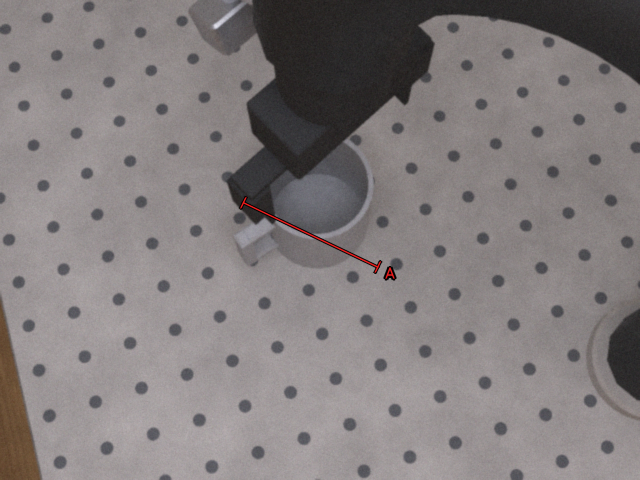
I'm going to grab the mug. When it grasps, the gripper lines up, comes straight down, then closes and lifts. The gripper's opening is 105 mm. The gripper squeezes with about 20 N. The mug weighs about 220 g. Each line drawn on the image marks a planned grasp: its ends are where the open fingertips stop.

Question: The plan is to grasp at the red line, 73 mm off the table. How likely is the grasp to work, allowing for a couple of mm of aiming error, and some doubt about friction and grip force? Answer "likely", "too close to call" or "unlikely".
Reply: likely
